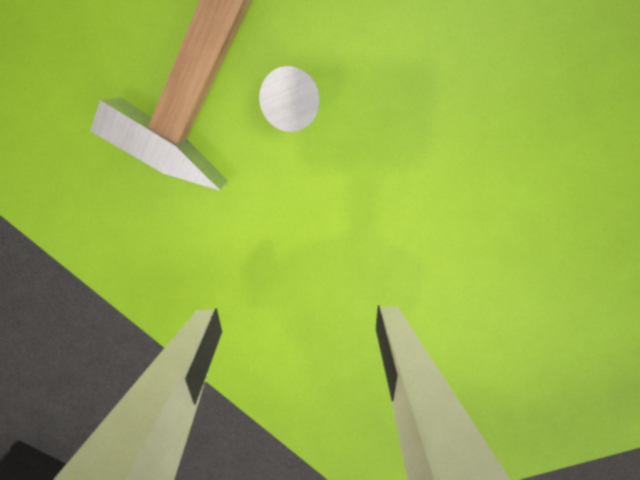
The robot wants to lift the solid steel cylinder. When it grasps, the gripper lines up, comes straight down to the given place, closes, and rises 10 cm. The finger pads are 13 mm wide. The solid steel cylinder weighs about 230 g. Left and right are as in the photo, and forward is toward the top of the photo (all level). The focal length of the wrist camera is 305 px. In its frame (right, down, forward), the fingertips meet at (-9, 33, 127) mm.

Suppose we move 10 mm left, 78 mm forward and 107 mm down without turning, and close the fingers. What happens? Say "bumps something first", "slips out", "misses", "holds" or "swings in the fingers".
holds

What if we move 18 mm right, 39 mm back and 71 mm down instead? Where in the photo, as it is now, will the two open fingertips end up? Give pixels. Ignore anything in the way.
(284, 288) and (379, 287)

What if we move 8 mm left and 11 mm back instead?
(205, 338) and (355, 336)
